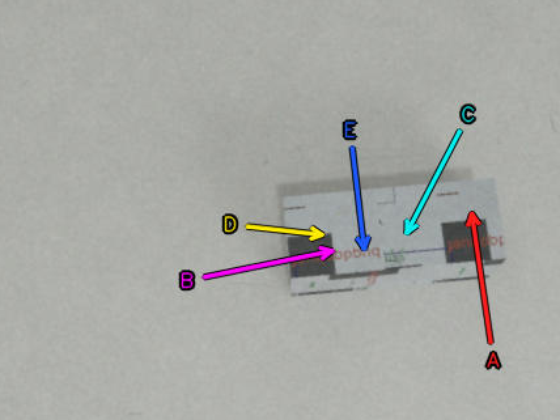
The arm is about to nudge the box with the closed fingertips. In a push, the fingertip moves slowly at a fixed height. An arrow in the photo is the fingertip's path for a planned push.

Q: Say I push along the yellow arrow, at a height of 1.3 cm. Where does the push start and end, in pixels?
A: From (247, 226) to (322, 234)

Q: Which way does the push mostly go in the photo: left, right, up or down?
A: right

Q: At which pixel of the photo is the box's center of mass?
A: (389, 239)

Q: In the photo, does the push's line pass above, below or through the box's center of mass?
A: Through it

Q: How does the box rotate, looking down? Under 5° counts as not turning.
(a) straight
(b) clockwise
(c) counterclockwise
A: a
